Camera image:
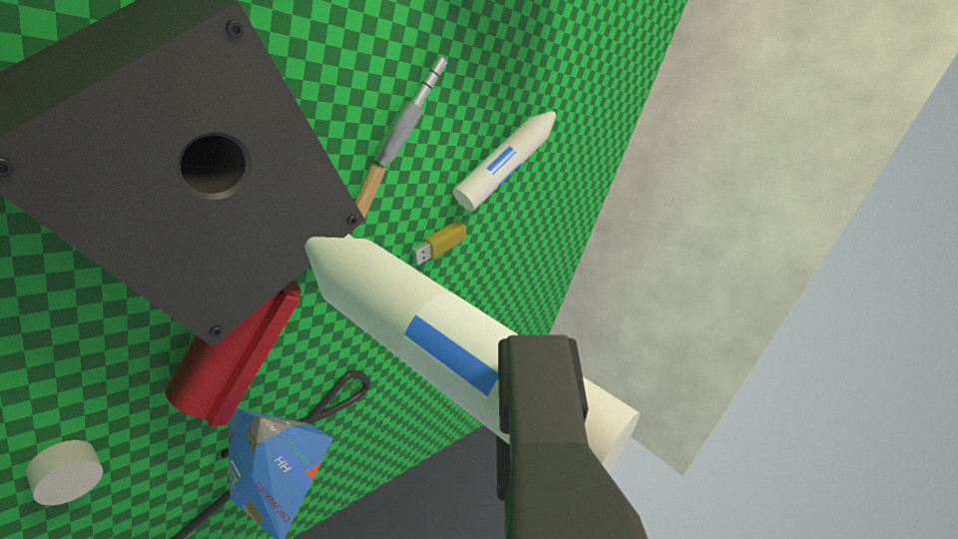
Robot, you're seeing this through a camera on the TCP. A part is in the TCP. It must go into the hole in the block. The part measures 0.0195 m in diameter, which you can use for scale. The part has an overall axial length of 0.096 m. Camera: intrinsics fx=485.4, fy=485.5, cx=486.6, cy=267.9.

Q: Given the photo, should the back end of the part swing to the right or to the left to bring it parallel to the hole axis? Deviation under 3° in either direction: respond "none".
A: left

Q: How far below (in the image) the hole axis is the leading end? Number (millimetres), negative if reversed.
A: +2.3

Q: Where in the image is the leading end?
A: (312, 244)

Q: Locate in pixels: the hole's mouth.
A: (216, 166)

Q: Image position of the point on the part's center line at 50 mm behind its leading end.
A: (438, 334)

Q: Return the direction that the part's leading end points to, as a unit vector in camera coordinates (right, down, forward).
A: [-0.76, -0.44, 0.48]

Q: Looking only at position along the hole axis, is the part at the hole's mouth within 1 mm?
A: no

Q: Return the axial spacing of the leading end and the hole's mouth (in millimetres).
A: 56.6 mm

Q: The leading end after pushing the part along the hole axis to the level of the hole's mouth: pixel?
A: (225, 170)

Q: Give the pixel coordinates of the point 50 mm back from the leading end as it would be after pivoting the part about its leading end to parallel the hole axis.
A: (427, 343)
